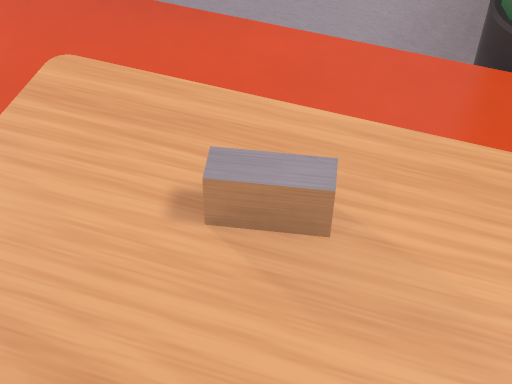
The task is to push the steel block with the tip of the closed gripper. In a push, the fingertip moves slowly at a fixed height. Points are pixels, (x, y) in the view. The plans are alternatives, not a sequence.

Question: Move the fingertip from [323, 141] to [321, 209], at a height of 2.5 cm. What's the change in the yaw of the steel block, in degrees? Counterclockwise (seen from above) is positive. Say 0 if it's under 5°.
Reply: -43

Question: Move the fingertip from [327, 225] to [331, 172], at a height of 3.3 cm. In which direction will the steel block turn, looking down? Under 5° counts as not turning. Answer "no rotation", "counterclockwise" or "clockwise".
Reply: counterclockwise

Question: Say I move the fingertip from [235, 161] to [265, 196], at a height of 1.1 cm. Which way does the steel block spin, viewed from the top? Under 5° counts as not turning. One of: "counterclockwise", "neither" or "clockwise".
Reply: counterclockwise

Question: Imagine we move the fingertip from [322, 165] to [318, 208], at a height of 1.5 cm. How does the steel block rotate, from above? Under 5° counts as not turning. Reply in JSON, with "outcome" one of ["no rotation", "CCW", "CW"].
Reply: {"outcome": "CW"}

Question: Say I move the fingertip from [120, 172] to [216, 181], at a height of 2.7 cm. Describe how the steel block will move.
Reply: It slides along with almost no turn.

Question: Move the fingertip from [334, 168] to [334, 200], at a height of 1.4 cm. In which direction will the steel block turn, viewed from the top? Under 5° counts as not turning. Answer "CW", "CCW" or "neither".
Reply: CW

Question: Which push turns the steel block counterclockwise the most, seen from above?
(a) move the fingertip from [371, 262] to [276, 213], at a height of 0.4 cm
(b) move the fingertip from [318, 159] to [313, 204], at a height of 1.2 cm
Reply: (a)

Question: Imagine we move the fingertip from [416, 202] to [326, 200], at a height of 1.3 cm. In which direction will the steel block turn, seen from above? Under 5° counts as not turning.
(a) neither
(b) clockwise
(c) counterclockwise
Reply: a

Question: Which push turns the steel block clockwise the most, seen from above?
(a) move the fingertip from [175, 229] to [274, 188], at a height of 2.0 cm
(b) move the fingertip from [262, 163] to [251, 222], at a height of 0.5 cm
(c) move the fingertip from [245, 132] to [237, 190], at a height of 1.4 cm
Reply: (a)

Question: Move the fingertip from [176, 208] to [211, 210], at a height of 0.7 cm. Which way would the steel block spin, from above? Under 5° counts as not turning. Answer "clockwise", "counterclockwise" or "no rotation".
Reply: no rotation
